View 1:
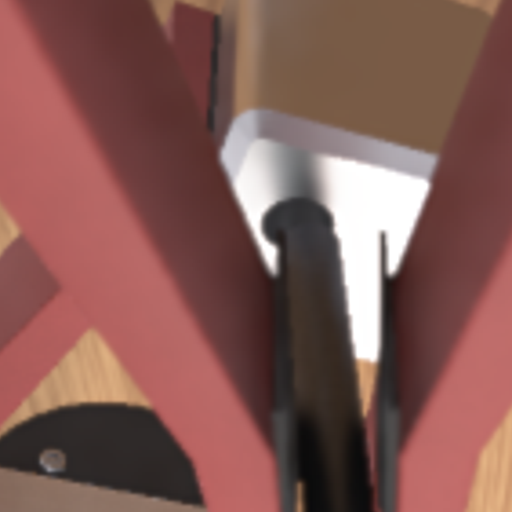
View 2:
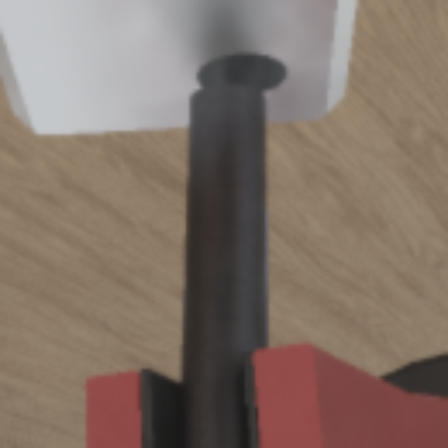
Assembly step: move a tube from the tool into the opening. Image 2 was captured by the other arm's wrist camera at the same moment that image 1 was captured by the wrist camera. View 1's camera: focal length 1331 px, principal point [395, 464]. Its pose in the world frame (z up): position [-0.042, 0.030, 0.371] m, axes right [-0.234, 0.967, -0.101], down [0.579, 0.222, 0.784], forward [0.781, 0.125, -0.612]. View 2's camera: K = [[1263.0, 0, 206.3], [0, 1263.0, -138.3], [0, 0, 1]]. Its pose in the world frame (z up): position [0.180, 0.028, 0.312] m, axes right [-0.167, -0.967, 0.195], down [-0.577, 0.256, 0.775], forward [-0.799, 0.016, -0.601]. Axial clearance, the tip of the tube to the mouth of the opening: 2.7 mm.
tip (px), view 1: [310, 247]
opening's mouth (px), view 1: [298, 226]
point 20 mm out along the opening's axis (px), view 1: [298, 357]
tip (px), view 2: [228, 100]
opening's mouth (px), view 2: [242, 75]
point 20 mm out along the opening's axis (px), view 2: [256, 276]
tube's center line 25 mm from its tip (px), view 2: [225, 369]
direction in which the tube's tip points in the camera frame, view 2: [0.02, -0.82, 0.58]
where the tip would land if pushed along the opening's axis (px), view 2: [226, 75]
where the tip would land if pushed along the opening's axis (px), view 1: [310, 230]
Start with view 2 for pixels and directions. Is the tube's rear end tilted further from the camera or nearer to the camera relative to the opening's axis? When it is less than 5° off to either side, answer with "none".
none
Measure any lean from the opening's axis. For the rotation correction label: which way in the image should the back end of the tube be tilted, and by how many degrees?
Right, 4°
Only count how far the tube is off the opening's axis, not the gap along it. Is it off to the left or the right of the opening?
left
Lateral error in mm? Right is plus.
-2 mm
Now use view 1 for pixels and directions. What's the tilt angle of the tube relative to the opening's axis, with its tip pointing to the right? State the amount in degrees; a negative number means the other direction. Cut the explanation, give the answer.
-4
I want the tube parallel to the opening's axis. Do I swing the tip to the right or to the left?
right
